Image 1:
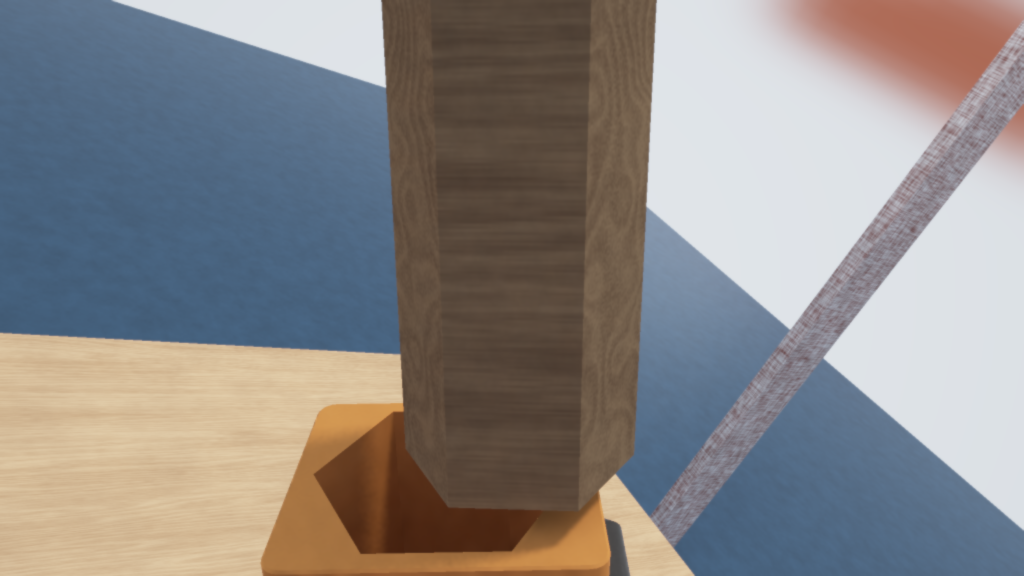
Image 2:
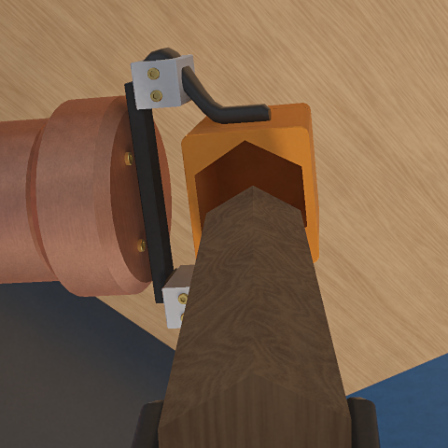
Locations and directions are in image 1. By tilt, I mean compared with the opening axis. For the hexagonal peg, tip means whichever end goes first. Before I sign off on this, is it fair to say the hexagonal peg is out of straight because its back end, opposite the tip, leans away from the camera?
Yes

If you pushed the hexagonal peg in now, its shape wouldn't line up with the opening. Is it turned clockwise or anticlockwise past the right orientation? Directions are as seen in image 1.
It's turned clockwise past it.

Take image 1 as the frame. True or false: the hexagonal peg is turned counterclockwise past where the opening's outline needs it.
False

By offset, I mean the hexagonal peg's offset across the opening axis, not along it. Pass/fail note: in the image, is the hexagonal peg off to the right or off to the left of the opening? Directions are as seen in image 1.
Off to the right

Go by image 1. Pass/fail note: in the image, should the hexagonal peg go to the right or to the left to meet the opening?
To the left

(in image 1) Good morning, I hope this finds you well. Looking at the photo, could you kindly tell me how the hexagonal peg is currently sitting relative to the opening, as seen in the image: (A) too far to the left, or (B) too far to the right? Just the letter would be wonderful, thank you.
B
